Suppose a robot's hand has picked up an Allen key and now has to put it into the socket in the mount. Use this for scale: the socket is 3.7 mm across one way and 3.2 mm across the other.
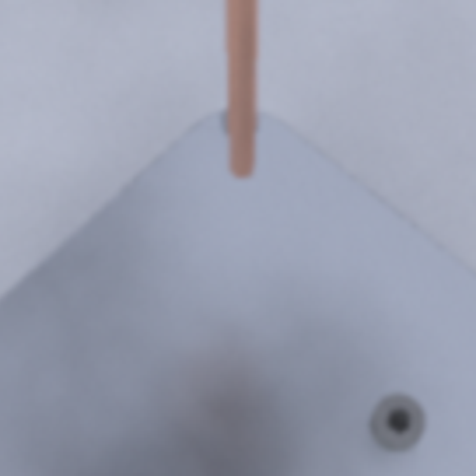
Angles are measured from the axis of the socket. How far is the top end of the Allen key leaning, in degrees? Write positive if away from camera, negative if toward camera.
-3°
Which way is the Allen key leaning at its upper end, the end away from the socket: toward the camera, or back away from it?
Toward the camera
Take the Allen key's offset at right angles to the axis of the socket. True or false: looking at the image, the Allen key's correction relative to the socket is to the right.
True
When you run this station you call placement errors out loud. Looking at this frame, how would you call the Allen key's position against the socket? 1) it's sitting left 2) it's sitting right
1
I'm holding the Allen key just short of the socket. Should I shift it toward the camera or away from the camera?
I should shift it toward the camera.
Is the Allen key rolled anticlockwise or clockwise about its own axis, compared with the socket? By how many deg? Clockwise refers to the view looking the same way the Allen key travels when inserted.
Unclear from this view: somewhere between 7° clockwise and 28° anticlockwise. I'd look again from closer, or from another side.
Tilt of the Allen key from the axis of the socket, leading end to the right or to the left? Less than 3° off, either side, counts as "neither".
neither
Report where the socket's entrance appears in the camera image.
(399,419)
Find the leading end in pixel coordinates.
(242,168)
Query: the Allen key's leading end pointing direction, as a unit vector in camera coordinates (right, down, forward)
[-0.05, 0.46, 0.89]
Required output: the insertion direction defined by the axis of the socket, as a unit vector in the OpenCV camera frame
[-0.09, 0.49, 0.87]
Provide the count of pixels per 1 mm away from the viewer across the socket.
7.1
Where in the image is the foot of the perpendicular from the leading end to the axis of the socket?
(442,346)
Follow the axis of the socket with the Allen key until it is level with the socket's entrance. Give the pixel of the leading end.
(233,265)
